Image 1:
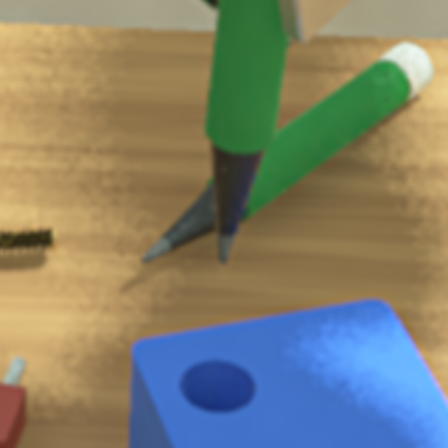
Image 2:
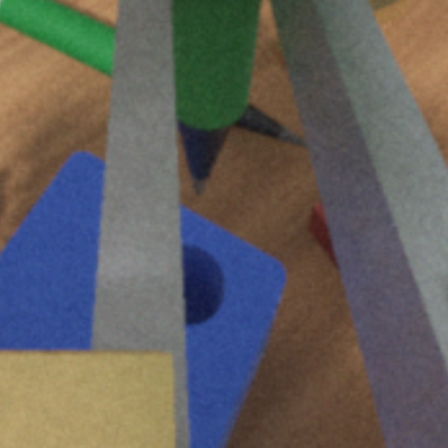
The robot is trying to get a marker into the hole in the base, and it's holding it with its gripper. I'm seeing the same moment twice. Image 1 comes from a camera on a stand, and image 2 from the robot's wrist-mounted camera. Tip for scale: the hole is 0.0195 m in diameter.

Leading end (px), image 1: x=222, y=262
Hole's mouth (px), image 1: x=217, y=386
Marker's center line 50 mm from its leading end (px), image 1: x=244, y=95
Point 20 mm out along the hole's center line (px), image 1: x=222, y=326
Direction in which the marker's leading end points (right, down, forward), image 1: [-0.06, 0.83, 0.56]
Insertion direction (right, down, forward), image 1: [-0.02, 0.83, 0.55]
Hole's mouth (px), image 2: x=187, y=283
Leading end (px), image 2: x=198, y=191
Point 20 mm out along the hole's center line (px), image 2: x=192, y=245
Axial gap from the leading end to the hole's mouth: 42 mm
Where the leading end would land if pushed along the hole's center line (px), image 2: x=187, y=277
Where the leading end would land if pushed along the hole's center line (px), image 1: x=213, y=389

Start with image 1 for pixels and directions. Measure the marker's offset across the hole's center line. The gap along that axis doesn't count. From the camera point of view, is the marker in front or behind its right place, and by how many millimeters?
In front, 1 mm

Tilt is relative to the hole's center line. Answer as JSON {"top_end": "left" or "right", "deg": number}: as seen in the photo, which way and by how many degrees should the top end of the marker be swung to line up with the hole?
{"top_end": "left", "deg": 3}

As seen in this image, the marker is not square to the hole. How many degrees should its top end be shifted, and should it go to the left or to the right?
3 degrees, to the left

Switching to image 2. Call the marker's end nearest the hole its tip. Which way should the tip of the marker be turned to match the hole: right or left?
Left

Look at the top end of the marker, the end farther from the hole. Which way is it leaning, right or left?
Left
